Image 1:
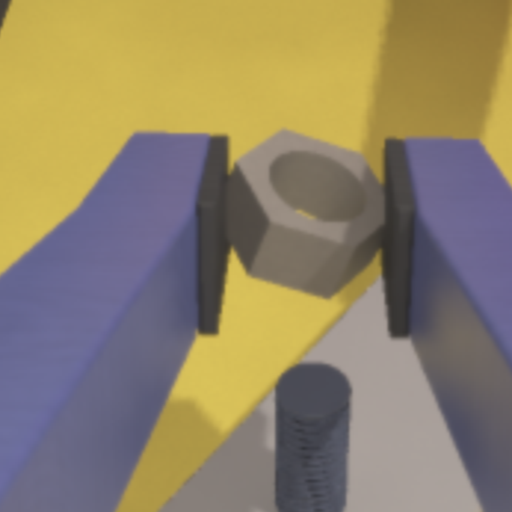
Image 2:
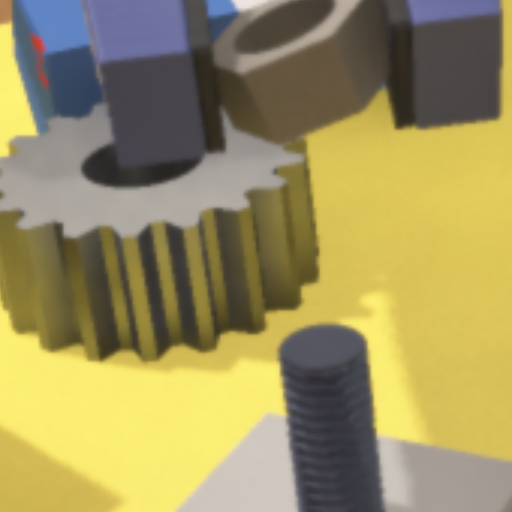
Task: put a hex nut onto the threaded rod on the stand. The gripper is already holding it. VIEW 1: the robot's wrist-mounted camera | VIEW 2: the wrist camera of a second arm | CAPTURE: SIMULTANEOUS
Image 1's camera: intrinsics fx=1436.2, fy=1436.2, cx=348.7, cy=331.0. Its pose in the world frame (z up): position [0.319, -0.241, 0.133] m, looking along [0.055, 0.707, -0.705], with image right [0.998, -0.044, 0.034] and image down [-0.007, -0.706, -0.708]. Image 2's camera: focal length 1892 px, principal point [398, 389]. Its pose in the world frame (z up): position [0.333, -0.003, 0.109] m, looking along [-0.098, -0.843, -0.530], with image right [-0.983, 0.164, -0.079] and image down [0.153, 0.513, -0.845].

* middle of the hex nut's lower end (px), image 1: [293, 241]
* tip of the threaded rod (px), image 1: [313, 387]
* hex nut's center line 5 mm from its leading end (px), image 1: [311, 201]
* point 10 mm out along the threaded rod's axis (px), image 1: [315, 316]
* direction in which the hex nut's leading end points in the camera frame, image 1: [-0.34, 0.66, 0.67]
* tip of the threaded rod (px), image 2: [322, 345]
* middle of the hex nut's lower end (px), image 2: [319, 97]
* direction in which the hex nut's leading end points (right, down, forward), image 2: [0.38, 0.77, 0.52]
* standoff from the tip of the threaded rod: 21.6 mm
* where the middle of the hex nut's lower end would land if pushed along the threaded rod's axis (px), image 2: [344, 328]
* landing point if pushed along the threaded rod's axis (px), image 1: [291, 404]
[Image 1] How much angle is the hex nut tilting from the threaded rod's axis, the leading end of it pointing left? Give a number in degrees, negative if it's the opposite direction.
18
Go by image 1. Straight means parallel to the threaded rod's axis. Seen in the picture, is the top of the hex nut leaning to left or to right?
right
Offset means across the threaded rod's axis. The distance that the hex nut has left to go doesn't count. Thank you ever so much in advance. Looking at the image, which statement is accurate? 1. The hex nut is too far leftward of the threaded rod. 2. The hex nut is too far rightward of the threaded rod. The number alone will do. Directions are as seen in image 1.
1
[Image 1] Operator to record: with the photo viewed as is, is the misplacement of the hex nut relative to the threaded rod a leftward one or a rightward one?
Leftward
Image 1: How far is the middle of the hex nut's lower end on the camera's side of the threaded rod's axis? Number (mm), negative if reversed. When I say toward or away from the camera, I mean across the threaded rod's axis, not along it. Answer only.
2.3
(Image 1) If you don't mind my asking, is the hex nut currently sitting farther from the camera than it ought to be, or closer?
closer
